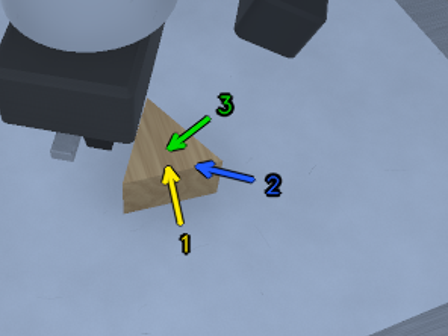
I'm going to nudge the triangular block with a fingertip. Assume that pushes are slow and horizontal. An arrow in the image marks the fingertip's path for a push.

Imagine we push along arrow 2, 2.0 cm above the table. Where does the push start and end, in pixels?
From [252, 179] to [198, 166]

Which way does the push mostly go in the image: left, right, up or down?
left

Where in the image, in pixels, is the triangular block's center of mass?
[162, 162]

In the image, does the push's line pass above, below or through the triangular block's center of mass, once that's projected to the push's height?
Through it

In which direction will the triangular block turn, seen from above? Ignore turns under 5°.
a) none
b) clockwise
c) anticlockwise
a
